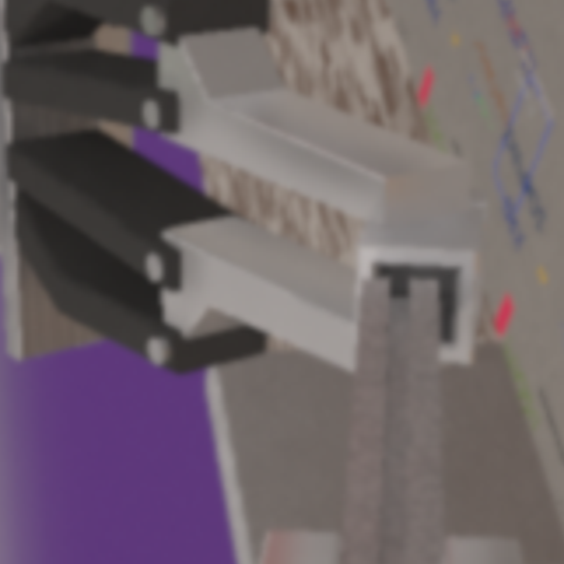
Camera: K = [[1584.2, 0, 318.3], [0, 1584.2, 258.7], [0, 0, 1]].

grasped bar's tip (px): (398, 312)
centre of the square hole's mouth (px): (415, 305)
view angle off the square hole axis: 21 degrees
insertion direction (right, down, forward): [0.14, -0.32, 0.94]
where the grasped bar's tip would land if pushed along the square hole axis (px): (400, 308)

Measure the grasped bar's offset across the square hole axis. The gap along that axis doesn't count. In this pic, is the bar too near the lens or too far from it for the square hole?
Too far

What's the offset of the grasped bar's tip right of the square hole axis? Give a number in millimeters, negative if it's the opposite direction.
-2

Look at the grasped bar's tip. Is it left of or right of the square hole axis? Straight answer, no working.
left

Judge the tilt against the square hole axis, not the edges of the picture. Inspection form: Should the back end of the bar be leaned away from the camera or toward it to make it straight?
The back end should be leaned 7° toward the camera.

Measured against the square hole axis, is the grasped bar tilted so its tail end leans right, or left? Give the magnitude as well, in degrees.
right, 6 degrees
